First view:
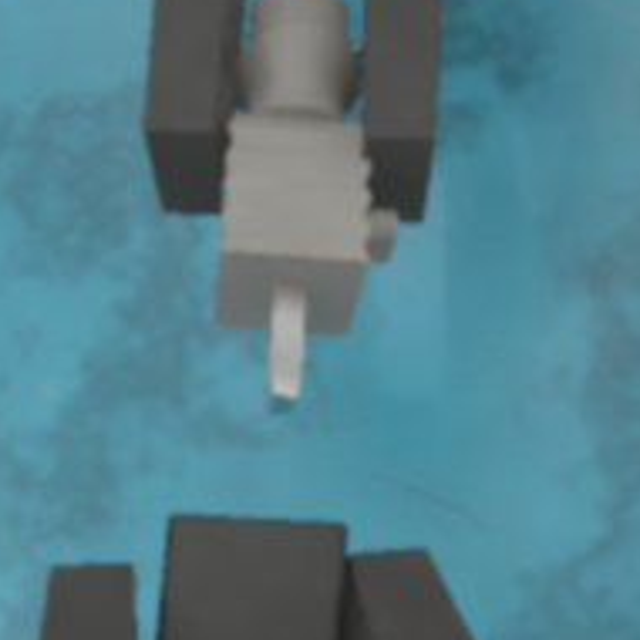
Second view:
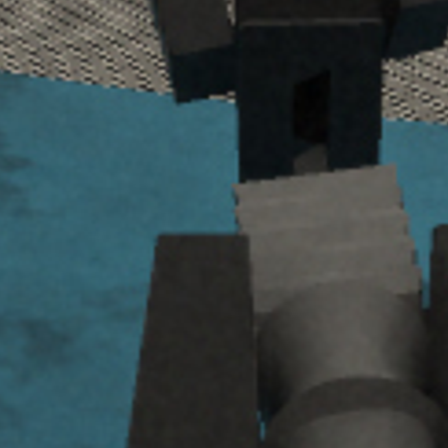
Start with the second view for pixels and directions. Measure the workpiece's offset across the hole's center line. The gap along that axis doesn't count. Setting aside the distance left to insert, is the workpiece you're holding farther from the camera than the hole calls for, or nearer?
Nearer
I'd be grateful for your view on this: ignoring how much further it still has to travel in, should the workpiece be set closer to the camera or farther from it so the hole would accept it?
farther
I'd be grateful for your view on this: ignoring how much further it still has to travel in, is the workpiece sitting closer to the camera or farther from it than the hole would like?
closer
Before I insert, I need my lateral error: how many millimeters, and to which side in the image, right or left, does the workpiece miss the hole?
0.9 mm, left
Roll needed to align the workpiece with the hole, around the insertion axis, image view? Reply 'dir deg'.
cw 6.1
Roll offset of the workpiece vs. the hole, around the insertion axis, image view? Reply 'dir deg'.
ccw 6.1
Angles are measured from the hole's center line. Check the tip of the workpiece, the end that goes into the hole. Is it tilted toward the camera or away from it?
Toward the camera
